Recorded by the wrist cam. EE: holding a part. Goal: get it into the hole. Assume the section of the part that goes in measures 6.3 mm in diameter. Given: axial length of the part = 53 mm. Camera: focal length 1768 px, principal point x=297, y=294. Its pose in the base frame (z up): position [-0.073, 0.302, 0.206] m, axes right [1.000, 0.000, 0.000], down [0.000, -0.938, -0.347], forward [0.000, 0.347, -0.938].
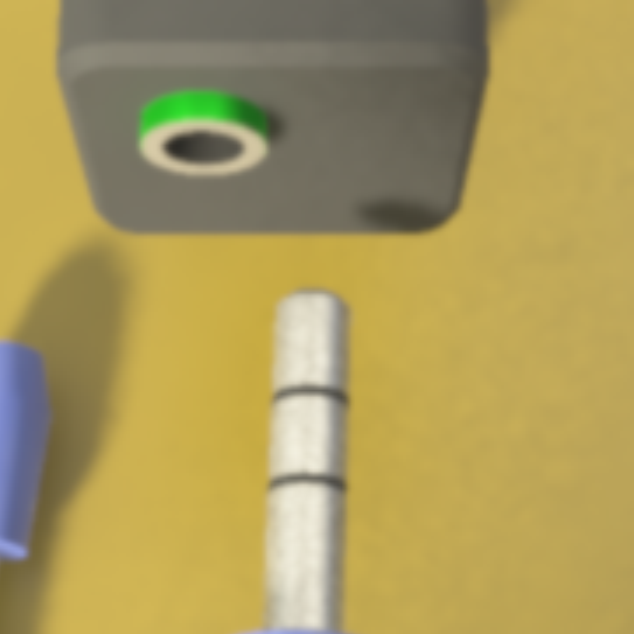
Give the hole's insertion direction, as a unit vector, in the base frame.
[0.00, 1.00, 0.00]
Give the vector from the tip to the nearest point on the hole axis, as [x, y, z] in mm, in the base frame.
[-8.9, 0.0, 13.0]
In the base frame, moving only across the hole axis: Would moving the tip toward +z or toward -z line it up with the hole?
+z
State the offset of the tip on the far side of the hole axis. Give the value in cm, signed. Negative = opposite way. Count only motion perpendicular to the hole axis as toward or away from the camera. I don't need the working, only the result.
1.3
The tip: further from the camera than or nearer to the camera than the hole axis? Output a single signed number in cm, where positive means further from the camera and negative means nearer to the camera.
1.3
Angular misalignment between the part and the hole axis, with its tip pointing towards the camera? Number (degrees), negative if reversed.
-4
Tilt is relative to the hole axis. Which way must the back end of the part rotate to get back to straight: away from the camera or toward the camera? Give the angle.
Away from the camera, 4°
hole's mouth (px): x=203, y=147
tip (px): x=314, y=299
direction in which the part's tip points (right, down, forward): [0.03, -0.91, 0.42]
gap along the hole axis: 0.8 cm
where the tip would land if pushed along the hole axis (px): x=313, y=211
